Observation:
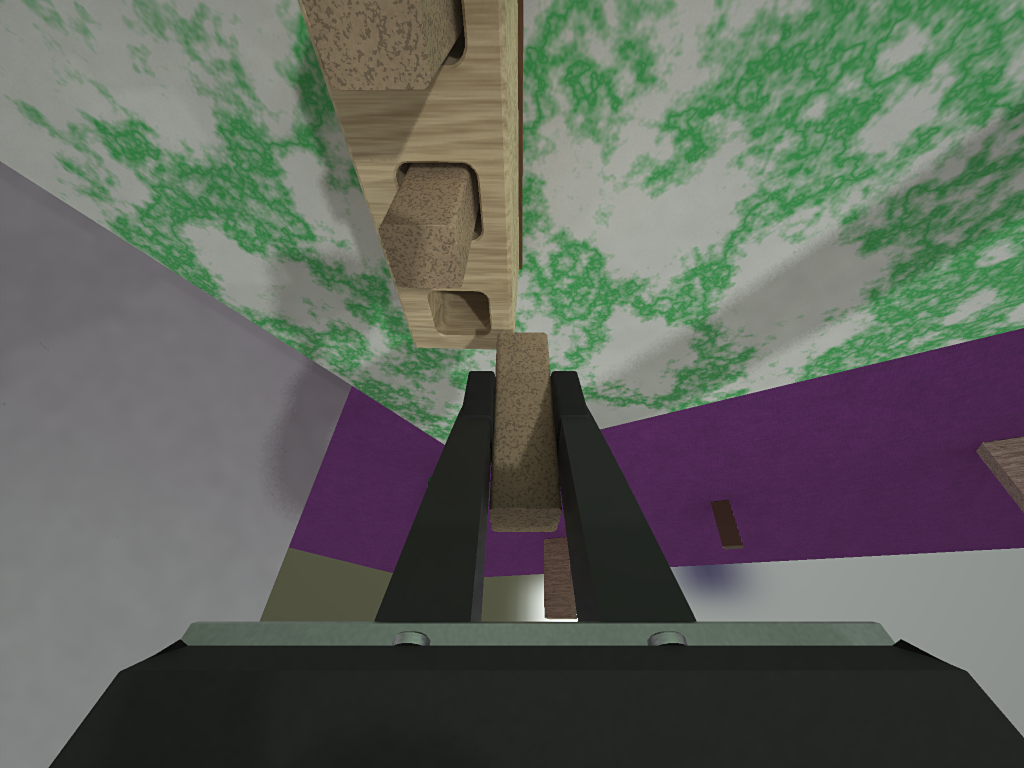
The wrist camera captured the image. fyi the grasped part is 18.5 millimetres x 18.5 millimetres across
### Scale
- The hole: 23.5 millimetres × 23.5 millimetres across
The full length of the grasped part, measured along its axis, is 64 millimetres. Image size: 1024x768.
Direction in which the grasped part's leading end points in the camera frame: [0.00, -0.77, 0.64]
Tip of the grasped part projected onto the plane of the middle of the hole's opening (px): [523, 324]
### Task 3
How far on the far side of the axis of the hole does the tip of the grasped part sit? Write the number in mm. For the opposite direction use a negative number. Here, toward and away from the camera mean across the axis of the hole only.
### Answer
0
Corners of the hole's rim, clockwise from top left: [425, 291], [487, 292], [491, 337], [436, 335]
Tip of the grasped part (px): [521, 350]
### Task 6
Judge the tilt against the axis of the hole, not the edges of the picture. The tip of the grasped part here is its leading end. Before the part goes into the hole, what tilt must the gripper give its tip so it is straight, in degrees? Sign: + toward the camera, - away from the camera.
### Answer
+3°
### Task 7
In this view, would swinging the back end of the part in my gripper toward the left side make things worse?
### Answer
No
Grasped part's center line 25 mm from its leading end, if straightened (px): [519, 405]
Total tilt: 4°
